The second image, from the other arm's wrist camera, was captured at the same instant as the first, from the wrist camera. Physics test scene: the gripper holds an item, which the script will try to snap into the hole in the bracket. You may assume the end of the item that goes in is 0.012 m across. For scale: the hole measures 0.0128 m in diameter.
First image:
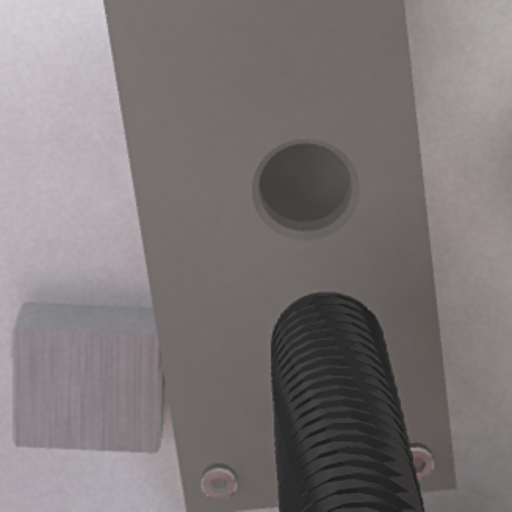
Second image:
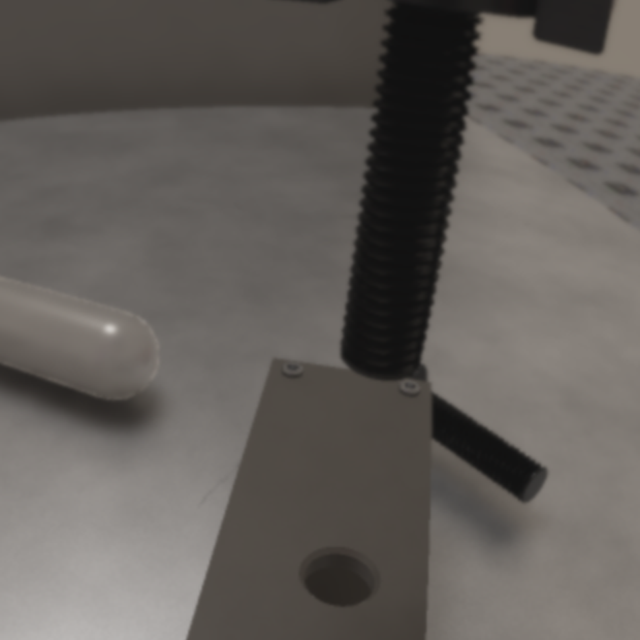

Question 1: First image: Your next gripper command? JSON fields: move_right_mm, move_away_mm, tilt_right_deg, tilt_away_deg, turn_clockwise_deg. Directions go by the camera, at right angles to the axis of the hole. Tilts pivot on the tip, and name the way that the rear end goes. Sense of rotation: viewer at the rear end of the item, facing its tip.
{"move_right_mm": -0.1, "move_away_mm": 0.0, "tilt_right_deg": 0, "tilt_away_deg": 0, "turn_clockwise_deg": 0}
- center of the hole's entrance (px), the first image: (305, 190)
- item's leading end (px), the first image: (326, 341)
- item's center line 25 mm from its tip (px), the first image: (346, 476)
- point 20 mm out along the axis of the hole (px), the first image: (313, 247)
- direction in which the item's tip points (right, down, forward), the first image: [0.04, -0.24, 0.97]
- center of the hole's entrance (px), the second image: (340, 575)
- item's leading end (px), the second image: (379, 359)
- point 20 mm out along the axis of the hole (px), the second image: (355, 491)
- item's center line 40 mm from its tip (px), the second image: (424, 82)
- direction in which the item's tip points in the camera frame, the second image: [-0.06, 0.73, 0.68]
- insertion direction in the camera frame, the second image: [-0.06, 0.73, 0.68]
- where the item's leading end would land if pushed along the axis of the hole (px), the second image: (340, 575)
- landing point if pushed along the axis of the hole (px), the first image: (306, 189)
